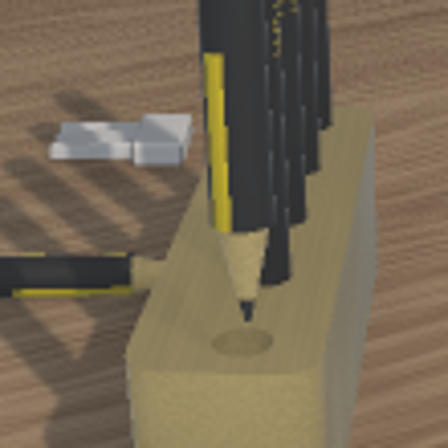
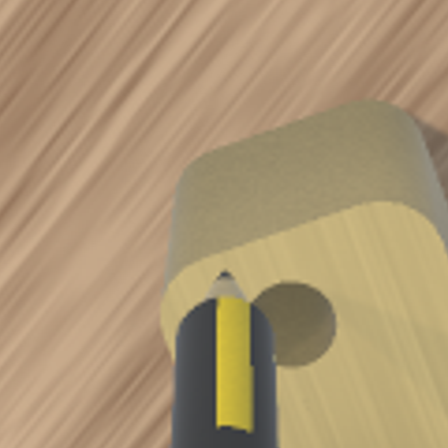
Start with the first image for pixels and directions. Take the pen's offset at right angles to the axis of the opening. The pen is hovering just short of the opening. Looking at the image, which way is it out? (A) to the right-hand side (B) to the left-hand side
A
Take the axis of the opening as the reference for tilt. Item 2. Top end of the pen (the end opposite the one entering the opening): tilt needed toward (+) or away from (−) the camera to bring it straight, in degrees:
2°
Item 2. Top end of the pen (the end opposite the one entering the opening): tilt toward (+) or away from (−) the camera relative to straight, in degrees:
-2°
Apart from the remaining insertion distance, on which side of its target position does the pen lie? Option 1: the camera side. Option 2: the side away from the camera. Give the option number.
1
